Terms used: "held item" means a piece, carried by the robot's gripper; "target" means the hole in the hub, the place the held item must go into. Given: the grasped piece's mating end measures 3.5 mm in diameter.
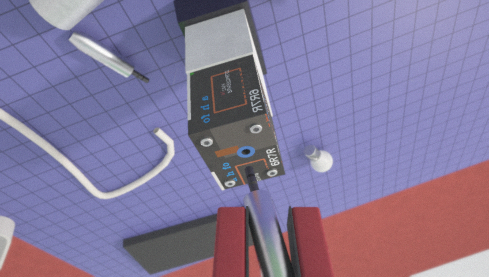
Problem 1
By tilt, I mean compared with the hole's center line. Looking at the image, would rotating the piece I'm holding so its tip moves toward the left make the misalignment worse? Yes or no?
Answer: Yes
